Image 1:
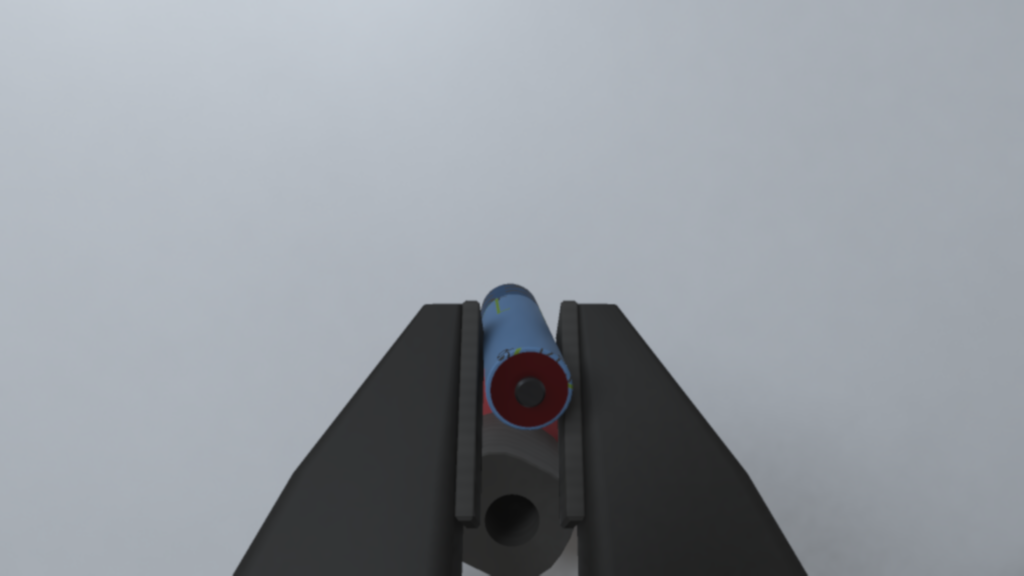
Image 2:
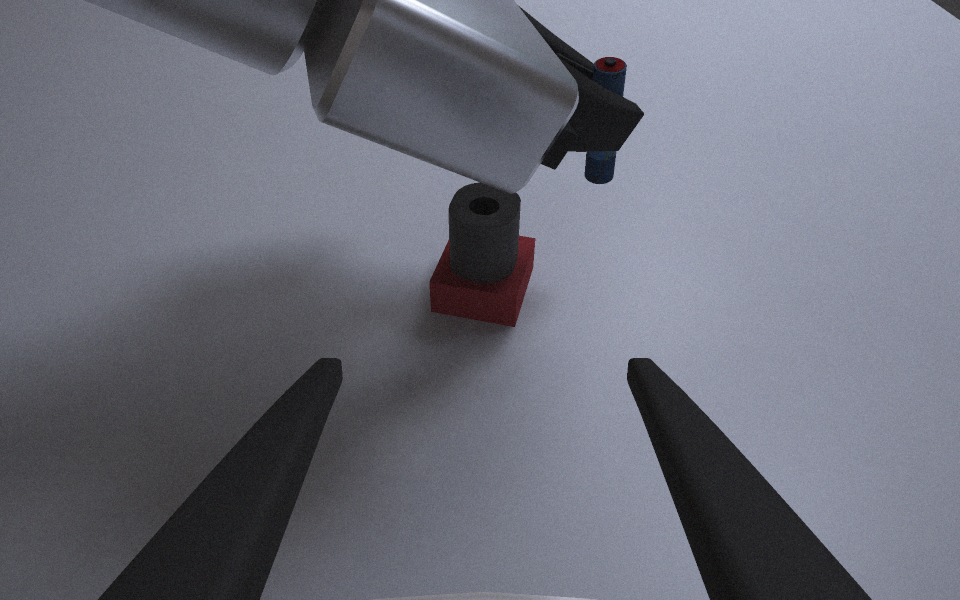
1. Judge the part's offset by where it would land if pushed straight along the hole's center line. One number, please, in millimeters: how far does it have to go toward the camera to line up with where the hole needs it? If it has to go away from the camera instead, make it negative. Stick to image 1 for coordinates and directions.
-43 mm
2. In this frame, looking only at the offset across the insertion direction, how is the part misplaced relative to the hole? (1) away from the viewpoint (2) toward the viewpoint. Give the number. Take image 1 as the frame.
2
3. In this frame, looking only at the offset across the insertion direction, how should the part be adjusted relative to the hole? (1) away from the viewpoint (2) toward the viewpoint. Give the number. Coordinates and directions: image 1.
1
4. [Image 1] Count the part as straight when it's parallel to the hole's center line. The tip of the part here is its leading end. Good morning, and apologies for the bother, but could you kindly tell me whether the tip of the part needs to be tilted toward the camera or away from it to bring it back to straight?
Away
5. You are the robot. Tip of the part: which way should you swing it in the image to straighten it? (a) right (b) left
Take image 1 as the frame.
a
